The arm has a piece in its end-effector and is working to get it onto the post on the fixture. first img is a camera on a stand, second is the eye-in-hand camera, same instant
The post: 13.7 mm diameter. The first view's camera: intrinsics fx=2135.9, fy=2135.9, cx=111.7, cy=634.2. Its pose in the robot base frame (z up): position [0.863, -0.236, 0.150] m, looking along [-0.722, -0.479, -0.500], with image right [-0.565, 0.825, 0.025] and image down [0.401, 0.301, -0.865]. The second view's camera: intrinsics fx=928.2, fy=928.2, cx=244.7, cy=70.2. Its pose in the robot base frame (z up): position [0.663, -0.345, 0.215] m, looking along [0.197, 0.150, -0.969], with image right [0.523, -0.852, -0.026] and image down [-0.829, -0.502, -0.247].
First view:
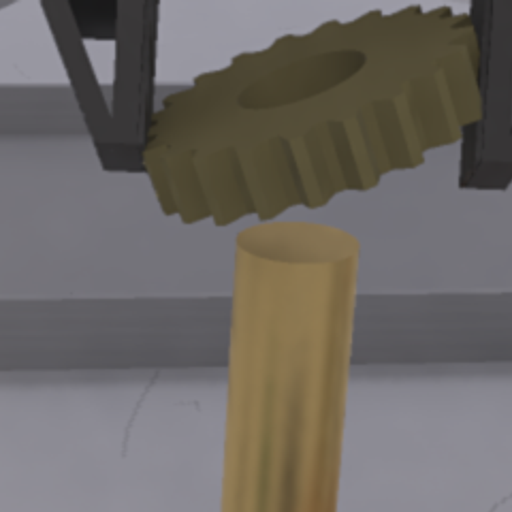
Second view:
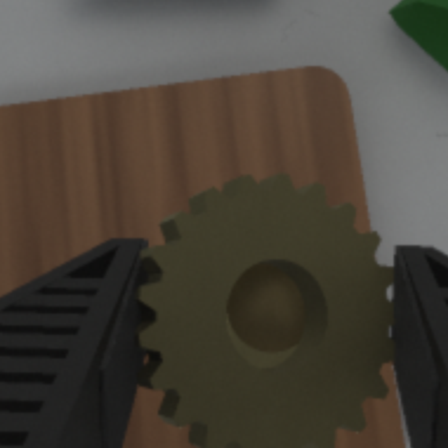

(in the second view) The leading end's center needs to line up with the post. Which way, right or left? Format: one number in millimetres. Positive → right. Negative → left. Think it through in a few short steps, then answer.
Leading end at (257, 315), post at (271, 305)
Gap along the axis ≈ 10.7 mm
Pushed straight on, it lands at (258, 314)
Its miss has a component of 12.9 px left
Scale that way ≈ 6.64 px/mm
Offset = 12.9 / 6.64 = 1.9 mm
=> 1.9
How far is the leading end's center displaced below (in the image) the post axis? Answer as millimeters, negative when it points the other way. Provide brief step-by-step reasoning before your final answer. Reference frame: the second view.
Leading end at (257, 315), post at (271, 305)
Gap along the axis ≈ 10.7 mm
Pushed straight on, it lands at (258, 314)
Its miss has a component of 9.7 px down in the image
Scale that way ≈ 6.86 px/mm
Offset = 9.7 / 6.86 = 1.4 mm
=> 1.4
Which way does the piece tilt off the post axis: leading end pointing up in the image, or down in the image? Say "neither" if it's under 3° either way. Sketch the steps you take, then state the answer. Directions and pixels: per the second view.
Leading end at (257, 315)
10 mm back along its center line: (284, 314)
If it were straight, that would be at (256, 316)
The difference has a component of 1.5 px up in the image
At about 8.0 px/mm, that's 1.5 / 8.0 = 0.2 mm
Its upper end leans asin(0.2 / 10) = 1° that way, so its leading end points down in the image
=> neither
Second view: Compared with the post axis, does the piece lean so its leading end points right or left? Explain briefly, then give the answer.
Leading end at (257, 315)
10 mm back along its center line: (284, 314)
If it were straight, that would be at (256, 316)
The difference has a component of 28.3 px right
At about 7.74 px/mm, that's 28.3 / 7.74 = 3.7 mm
Its upper end leans asin(3.7 / 10) = 22° that way, so its leading end points left
=> Left
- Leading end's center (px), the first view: (322, 144)
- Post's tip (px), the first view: (297, 242)
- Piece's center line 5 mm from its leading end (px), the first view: (308, 101)
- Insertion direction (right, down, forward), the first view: [-0.03, 0.87, 0.50]
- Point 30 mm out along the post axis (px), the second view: (271, 304)
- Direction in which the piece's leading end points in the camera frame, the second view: [-0.34, 0.25, 0.91]
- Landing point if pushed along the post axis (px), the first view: (315, 238)
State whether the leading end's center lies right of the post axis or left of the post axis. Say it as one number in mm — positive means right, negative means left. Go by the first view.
1.9
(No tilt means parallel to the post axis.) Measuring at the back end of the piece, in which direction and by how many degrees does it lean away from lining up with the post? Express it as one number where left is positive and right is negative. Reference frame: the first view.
+21°
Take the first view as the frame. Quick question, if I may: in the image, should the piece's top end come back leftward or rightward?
It should come back 21° rightward.
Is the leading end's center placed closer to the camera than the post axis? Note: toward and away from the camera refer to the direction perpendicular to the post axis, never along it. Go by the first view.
No
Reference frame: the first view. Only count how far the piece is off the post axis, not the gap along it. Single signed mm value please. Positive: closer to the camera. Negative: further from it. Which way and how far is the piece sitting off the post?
-1.5
